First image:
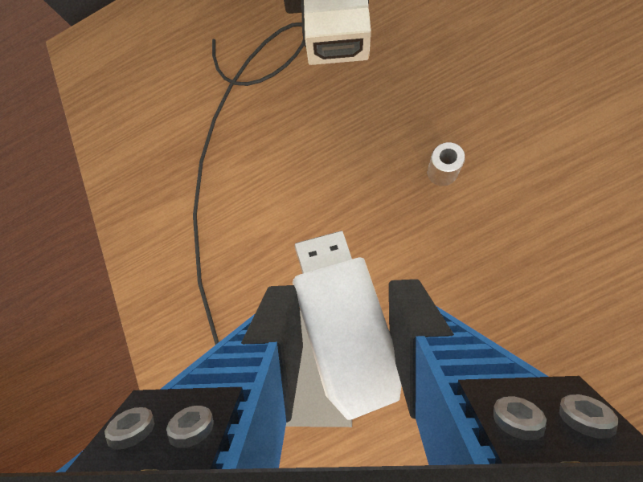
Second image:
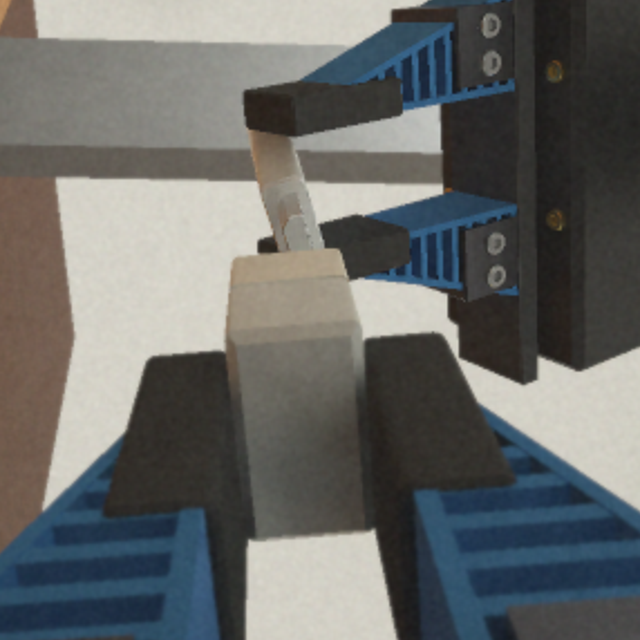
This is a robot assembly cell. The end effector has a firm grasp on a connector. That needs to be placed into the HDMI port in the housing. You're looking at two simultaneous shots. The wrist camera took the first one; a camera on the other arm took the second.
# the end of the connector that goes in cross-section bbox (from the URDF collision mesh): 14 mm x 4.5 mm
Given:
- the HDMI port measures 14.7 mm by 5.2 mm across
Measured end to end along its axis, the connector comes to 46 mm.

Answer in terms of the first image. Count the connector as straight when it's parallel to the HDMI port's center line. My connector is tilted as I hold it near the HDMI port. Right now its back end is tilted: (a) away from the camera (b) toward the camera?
a
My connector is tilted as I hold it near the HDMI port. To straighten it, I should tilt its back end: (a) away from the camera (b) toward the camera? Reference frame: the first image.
b
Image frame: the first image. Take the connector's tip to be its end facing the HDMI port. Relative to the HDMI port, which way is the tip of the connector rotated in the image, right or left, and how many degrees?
Left, 15 degrees
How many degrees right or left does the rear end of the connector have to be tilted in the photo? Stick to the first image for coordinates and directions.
15° left.
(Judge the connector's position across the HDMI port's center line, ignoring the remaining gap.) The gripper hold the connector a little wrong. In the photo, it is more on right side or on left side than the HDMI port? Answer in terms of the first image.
Left side
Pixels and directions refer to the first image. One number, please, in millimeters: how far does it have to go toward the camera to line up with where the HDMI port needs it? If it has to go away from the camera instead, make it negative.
-3 mm
